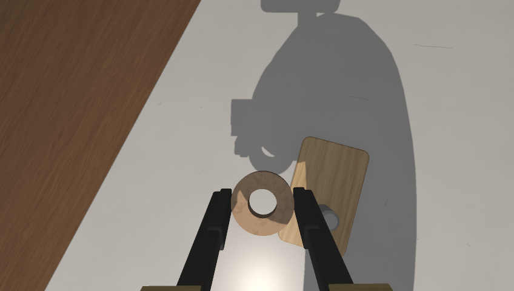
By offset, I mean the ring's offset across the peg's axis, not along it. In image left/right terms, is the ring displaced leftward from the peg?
Yes
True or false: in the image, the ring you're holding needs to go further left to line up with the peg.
False
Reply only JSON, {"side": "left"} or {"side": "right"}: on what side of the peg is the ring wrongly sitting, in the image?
{"side": "left"}
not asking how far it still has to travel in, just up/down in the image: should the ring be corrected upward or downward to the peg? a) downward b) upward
a
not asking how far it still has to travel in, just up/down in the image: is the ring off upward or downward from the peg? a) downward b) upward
b
